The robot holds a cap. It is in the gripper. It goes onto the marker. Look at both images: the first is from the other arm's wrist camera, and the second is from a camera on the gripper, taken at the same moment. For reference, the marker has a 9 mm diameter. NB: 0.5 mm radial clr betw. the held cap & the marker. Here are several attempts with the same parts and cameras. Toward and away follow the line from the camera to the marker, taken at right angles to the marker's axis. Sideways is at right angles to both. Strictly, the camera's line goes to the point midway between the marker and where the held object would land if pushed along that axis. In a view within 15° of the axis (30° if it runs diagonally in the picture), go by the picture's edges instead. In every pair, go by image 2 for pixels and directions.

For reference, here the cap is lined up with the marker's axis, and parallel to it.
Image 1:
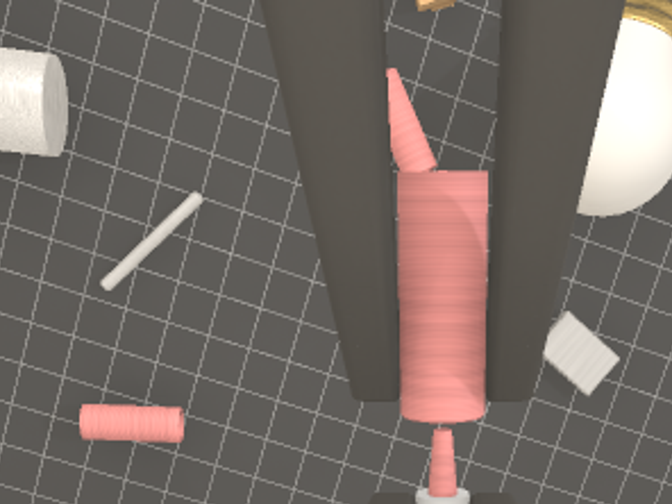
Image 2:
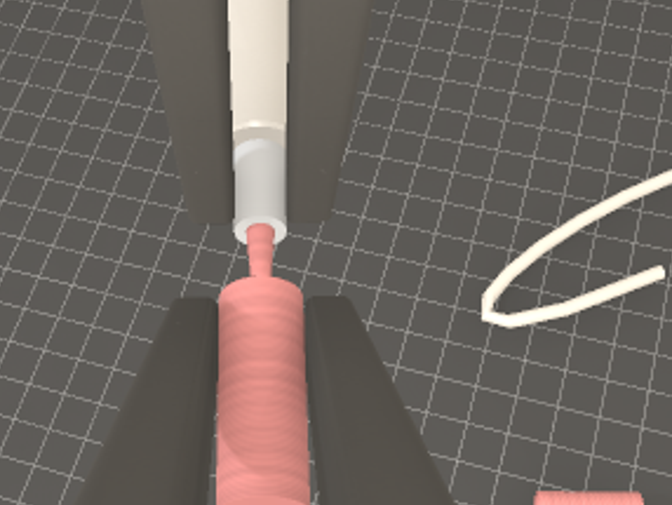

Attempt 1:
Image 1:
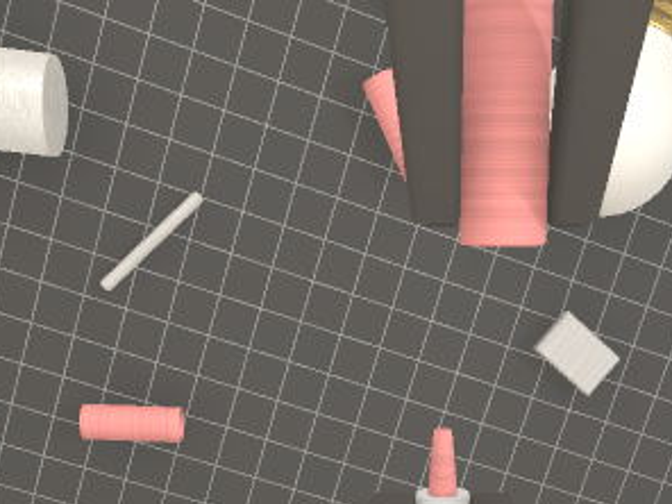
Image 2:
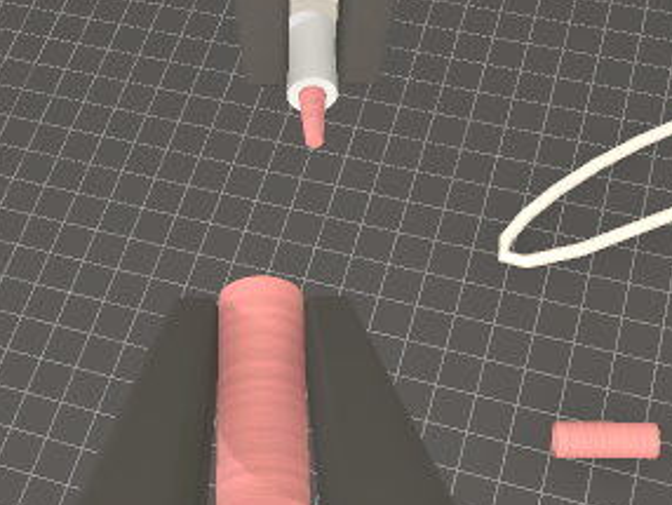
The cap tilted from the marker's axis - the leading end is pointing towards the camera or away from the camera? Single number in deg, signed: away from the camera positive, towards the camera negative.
0
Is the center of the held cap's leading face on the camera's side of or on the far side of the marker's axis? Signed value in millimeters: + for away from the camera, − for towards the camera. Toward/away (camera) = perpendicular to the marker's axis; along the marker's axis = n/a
+3.9
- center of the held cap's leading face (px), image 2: (261, 297)
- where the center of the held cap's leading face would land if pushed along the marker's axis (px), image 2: (259, 159)

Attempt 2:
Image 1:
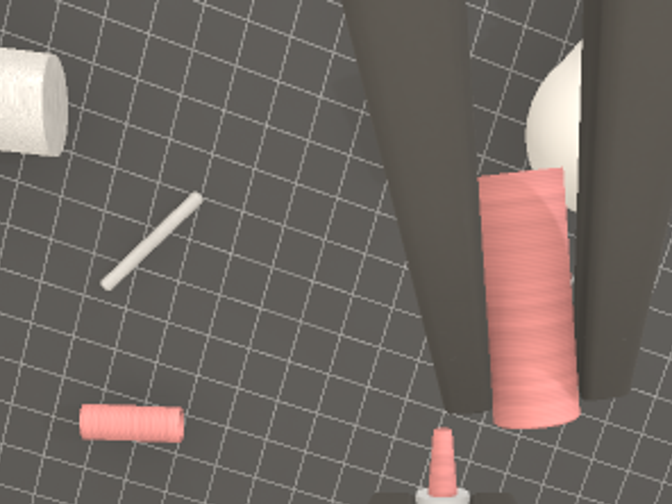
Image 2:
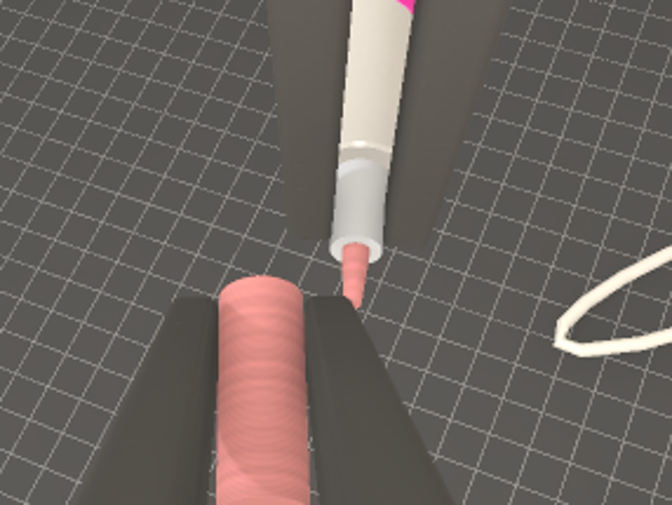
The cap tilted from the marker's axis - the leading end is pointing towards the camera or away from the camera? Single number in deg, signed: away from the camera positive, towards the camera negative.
0
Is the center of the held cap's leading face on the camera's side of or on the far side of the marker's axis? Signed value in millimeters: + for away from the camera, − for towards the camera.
-3.1
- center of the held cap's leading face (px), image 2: (261, 297)
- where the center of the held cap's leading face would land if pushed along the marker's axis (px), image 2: (262, 284)

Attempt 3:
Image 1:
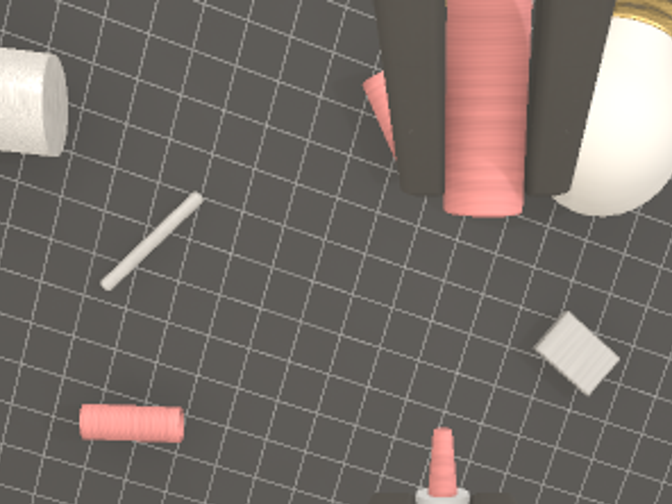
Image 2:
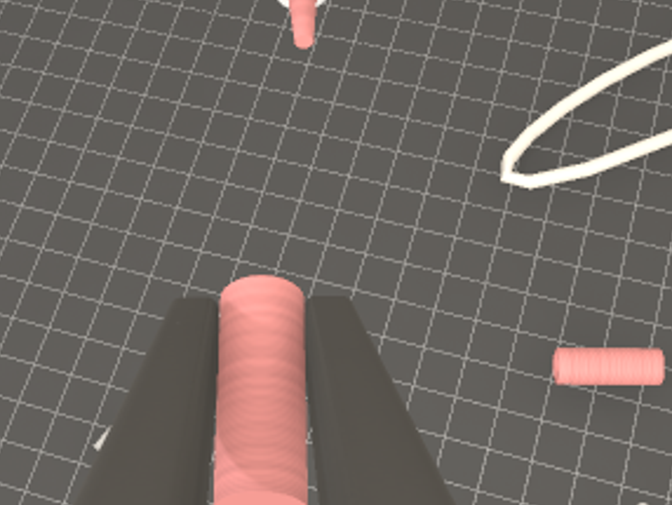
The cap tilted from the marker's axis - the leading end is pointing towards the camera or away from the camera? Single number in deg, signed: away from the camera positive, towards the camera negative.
+6
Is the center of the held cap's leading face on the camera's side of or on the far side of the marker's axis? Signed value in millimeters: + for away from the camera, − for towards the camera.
+20.7
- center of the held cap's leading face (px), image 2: (262, 298)
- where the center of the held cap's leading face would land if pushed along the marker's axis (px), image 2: (260, 131)

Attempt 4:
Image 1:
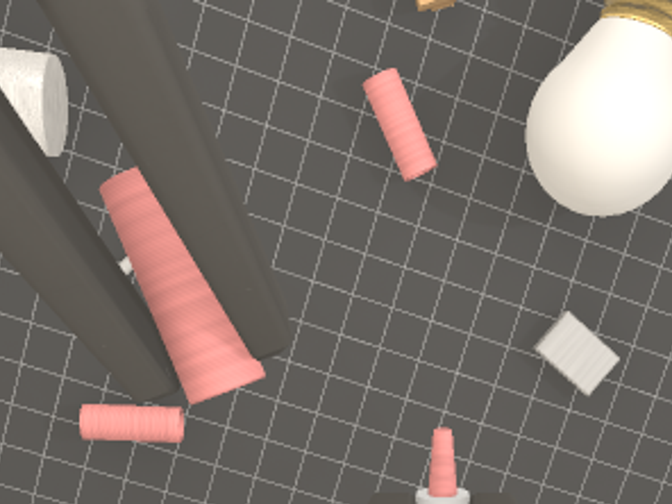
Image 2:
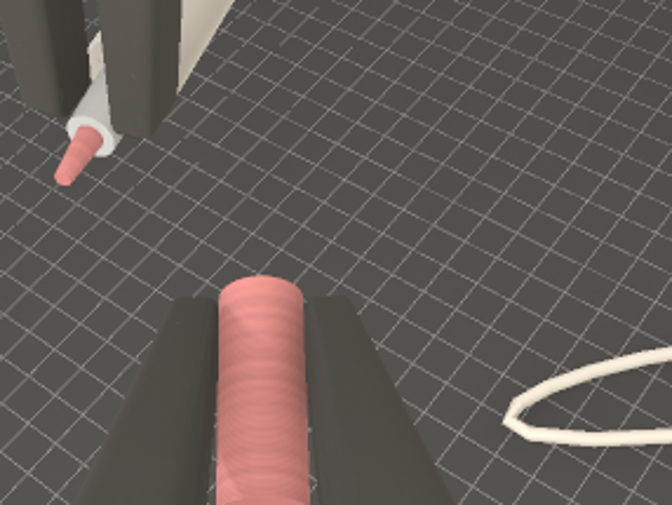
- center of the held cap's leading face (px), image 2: (261, 297)
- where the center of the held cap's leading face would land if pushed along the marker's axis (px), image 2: (270, 276)

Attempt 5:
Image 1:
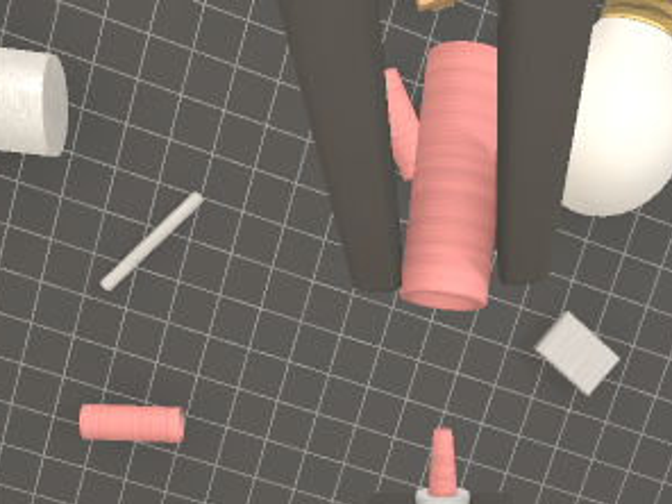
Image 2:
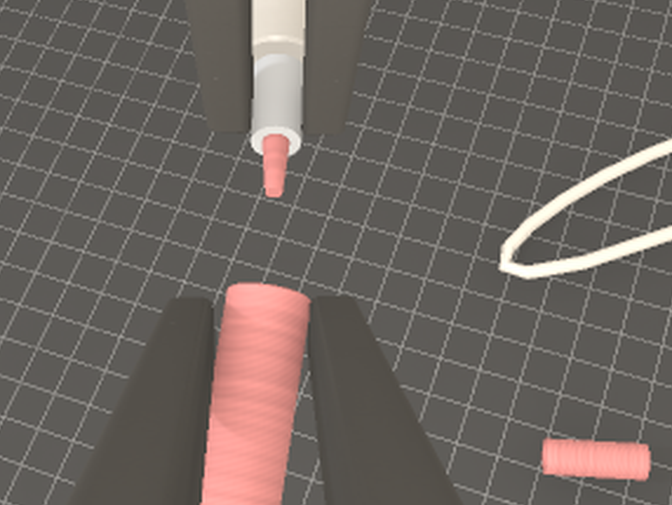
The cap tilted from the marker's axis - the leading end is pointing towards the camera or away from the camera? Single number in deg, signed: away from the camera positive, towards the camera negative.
-17
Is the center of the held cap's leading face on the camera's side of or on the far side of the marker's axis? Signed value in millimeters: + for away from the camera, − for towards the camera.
-0.4
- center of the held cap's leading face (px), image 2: (269, 294)
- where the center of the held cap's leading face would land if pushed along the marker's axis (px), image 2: (273, 190)
